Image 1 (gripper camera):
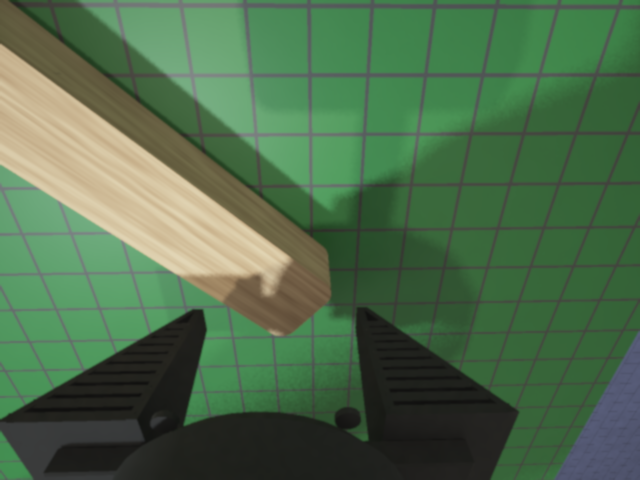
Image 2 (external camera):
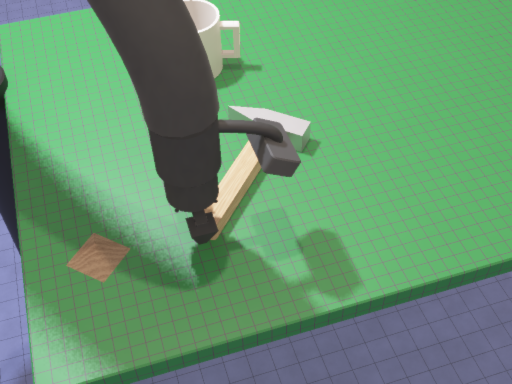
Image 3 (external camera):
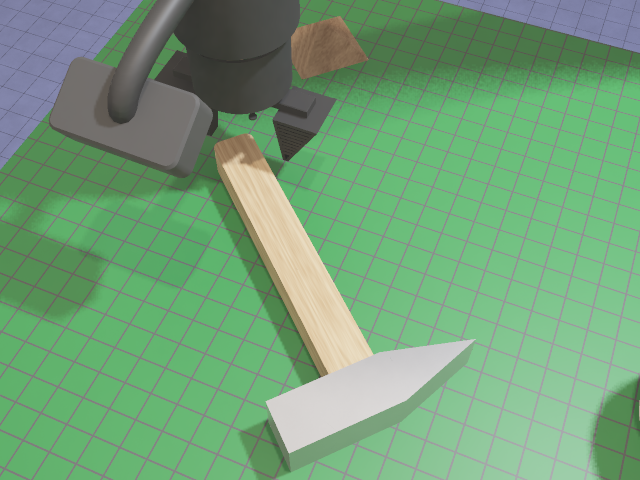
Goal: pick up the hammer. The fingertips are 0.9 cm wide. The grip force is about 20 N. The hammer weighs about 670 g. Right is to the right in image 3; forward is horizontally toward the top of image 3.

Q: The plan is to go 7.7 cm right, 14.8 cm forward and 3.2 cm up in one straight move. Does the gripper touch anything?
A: No
